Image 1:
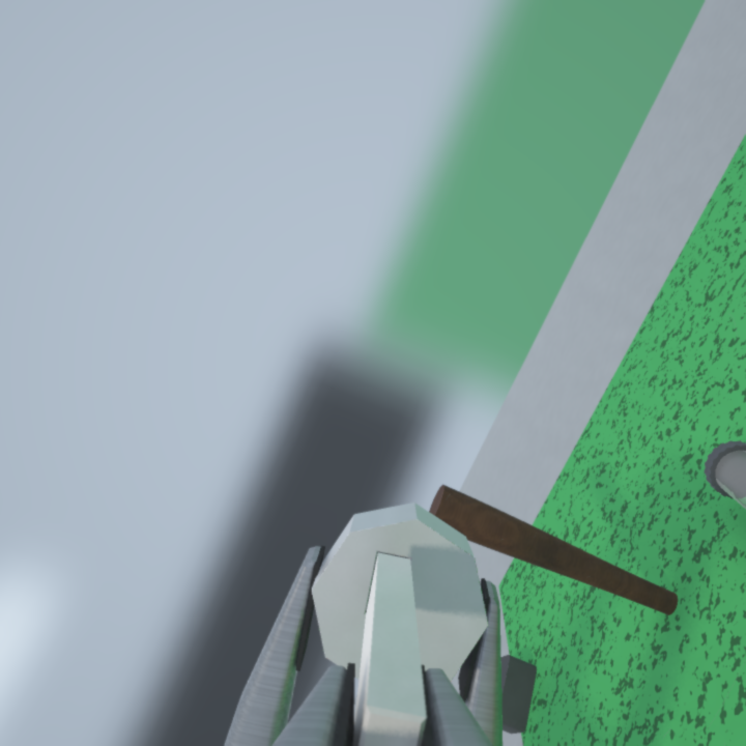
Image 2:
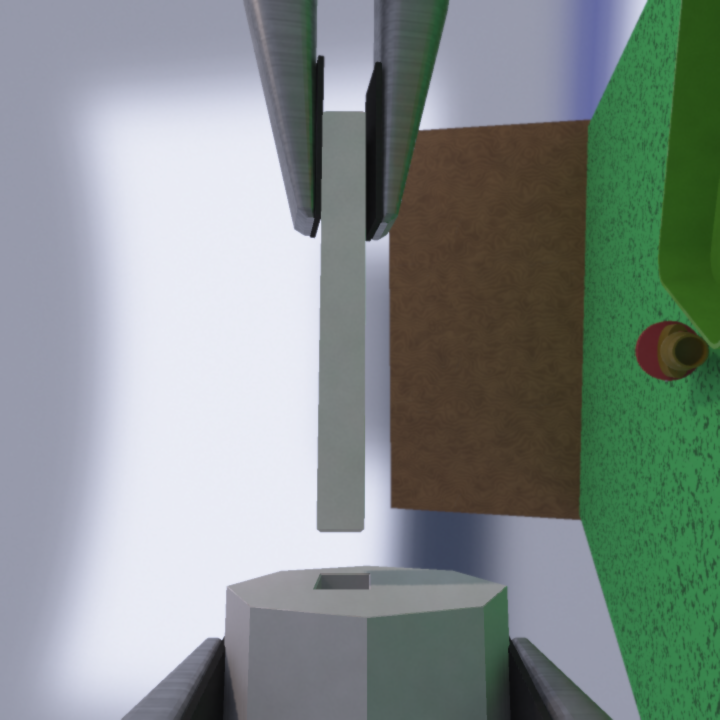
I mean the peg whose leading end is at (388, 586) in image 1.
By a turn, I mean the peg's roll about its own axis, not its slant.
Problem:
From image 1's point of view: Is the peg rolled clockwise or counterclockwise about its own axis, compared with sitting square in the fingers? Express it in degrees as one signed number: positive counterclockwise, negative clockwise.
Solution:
-10

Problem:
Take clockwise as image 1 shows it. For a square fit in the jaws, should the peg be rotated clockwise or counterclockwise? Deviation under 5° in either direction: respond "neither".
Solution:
counterclockwise
